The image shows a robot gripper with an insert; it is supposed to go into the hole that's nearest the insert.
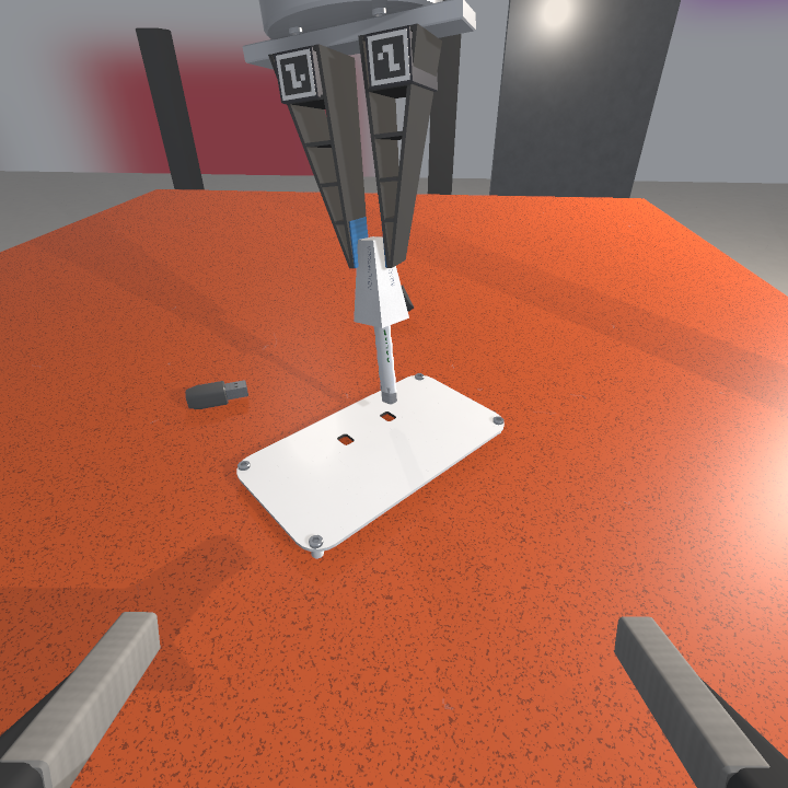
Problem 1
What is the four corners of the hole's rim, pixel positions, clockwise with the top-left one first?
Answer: (379, 415), (387, 411), (396, 417), (388, 421)
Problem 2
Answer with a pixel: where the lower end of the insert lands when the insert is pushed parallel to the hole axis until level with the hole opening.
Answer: (389, 417)
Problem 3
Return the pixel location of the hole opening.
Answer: (388, 416)
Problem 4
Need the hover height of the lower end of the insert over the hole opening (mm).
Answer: 10.6 mm
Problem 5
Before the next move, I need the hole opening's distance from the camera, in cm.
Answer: 25.9 cm
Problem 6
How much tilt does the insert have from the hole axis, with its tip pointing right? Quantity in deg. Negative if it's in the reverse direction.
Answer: +5
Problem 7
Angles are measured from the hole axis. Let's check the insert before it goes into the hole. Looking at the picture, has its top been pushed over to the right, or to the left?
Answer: Left
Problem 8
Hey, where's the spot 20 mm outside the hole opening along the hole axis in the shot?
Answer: (387, 385)
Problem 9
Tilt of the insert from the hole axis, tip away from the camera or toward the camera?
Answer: toward
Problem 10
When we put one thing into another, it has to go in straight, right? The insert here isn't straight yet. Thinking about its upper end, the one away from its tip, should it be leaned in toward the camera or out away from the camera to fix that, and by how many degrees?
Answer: In toward the camera, 9 degrees.
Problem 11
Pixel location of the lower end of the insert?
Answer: (389, 401)
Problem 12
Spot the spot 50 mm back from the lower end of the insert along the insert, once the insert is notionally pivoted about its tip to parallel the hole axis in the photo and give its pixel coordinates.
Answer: (388, 314)
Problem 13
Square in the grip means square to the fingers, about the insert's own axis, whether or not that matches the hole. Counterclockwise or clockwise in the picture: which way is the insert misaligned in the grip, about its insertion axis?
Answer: clockwise
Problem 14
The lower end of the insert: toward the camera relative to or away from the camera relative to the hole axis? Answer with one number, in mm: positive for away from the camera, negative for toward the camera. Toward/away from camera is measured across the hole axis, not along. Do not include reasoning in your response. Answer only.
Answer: -0.9
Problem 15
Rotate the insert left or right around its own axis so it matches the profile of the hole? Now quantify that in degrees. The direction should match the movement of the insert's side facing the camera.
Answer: Can't tell exactly from this view: somewhere between 21° left and 11° right. I'd look again from closer, or from another side.
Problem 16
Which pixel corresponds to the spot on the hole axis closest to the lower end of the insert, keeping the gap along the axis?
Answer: (387, 400)
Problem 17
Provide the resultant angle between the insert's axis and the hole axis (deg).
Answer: 10°
